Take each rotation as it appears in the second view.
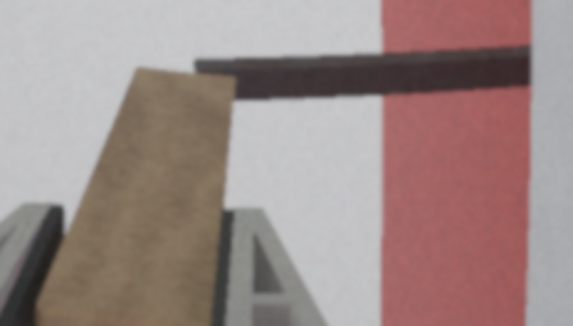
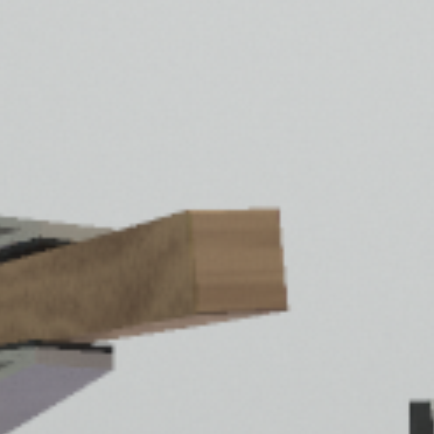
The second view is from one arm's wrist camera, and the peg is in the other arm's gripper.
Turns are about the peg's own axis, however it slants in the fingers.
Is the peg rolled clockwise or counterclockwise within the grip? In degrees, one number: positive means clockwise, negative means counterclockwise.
-6.2
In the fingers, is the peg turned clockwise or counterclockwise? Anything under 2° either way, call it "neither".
Counterclockwise
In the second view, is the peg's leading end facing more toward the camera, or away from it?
Toward
